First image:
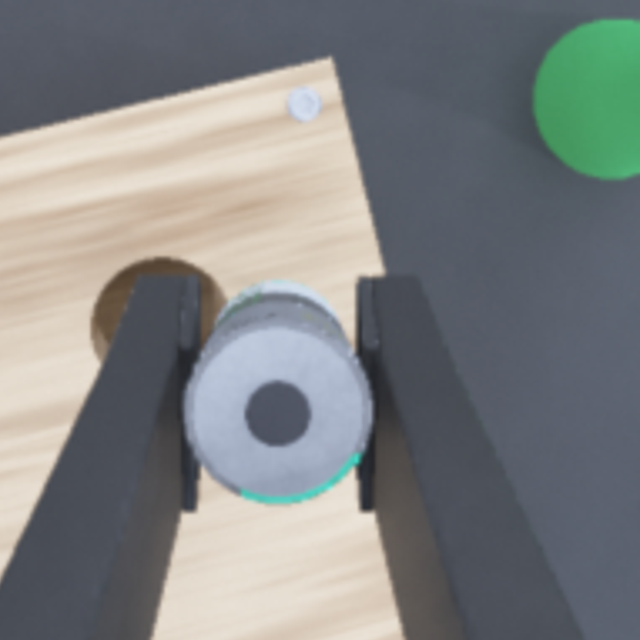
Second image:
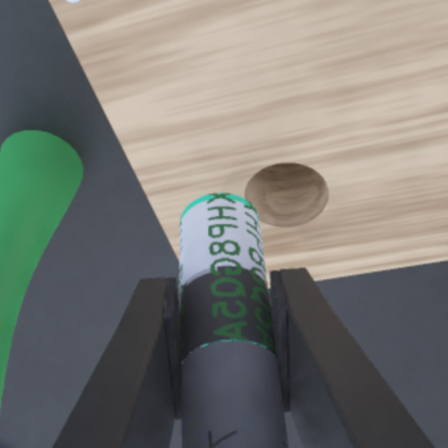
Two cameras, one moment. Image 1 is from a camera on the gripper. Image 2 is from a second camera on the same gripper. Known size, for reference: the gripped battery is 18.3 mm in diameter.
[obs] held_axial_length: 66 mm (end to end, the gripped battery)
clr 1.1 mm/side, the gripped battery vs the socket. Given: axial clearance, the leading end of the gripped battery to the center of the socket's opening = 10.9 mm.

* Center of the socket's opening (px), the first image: (162, 327)
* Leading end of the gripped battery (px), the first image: (278, 346)
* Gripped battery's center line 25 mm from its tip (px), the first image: (278, 366)
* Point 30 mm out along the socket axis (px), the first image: (168, 349)
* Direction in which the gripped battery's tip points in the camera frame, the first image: [0.00, -0.03, 1.00]
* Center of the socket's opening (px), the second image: (286, 196)
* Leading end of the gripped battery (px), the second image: (219, 222)
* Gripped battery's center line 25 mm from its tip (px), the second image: (225, 305)
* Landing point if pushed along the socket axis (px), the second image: (221, 191)
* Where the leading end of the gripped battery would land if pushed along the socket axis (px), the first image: (270, 338)
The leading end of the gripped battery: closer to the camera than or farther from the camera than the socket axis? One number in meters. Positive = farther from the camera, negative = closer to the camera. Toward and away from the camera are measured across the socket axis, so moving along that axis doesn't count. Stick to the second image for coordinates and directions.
-0.0013
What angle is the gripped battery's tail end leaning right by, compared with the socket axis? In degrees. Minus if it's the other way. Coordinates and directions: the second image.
6
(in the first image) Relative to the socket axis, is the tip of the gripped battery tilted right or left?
Right
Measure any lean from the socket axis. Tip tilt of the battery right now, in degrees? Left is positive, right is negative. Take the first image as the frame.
-6°
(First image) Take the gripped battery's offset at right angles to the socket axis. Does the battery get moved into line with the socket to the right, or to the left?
left
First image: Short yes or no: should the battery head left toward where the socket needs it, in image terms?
Yes
